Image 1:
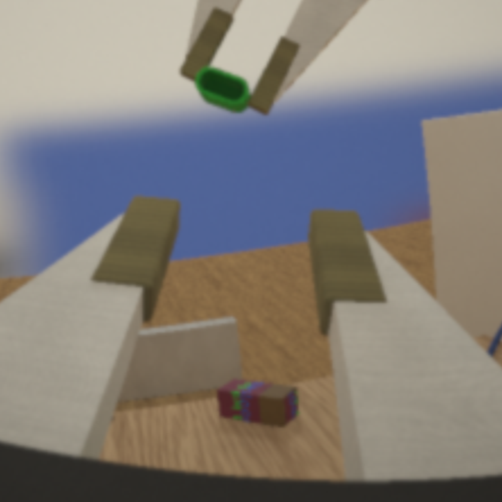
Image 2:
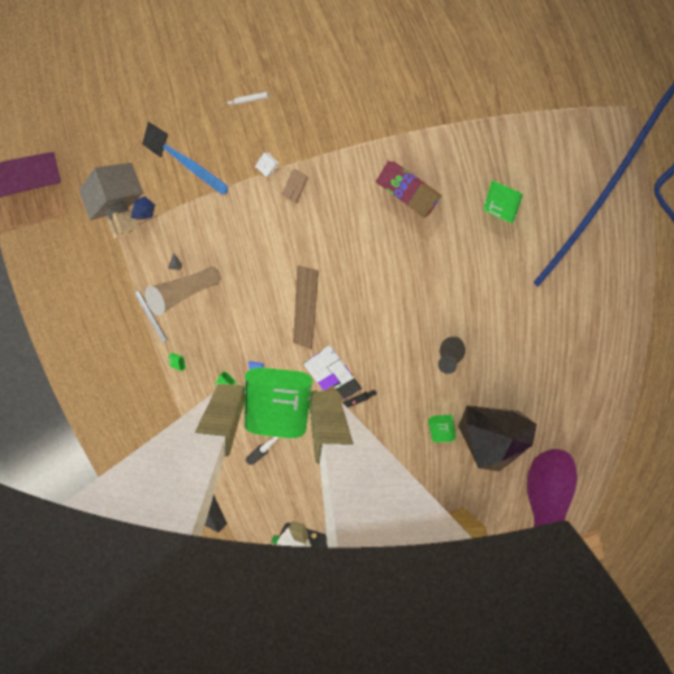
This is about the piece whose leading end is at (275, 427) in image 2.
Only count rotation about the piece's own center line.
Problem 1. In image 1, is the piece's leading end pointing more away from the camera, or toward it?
toward
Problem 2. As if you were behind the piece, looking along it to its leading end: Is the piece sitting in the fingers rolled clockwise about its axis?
yes
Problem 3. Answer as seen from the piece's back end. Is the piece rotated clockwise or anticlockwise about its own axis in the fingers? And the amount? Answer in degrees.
clockwise, 4 degrees
